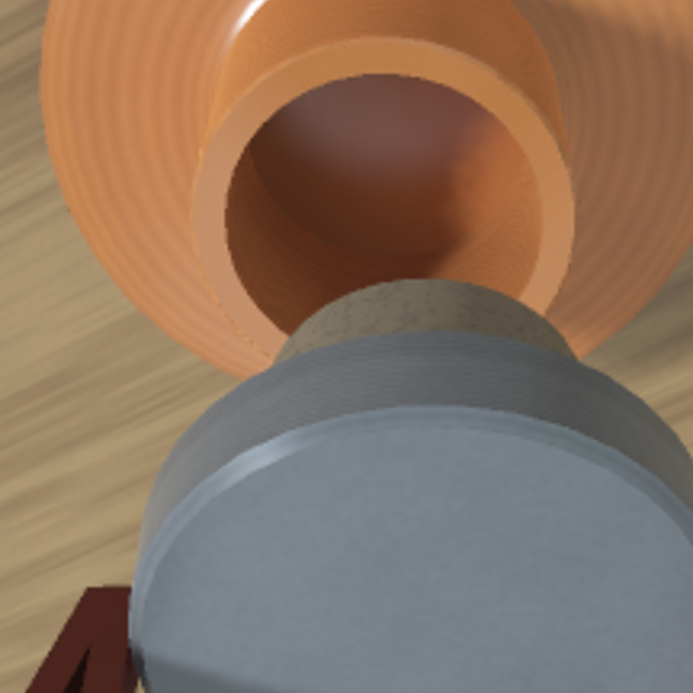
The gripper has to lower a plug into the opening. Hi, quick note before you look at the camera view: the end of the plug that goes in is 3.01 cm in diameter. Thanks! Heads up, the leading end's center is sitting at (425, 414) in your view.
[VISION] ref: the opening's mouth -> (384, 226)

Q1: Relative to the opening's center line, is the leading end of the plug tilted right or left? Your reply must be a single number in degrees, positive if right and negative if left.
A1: -1
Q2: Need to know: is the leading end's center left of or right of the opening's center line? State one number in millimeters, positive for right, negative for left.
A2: +3.9
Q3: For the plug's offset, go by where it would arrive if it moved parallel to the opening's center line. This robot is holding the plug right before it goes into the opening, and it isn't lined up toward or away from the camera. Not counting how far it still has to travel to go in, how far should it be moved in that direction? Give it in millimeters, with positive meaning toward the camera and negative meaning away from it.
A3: +0.9 mm
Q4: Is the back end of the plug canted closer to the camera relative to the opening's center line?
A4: no
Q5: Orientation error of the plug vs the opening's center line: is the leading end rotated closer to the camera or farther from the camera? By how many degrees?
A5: closer, 8°
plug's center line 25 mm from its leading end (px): (429, 633)
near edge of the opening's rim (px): (385, 73)
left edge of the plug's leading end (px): (262, 412)
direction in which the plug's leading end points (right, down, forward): [-0.01, -0.63, 0.77]
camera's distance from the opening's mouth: 18.1 cm
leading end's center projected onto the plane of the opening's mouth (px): (424, 235)
